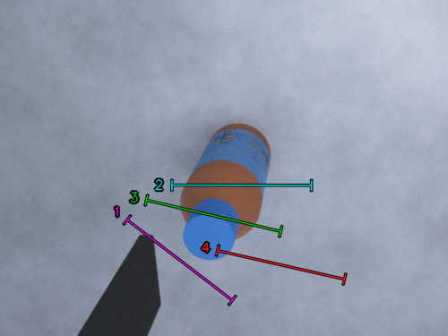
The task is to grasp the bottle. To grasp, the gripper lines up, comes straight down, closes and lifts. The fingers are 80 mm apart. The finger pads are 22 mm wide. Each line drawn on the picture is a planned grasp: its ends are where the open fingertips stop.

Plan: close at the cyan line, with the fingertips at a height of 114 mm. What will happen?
A finger catches its edge, and pushes it aside.
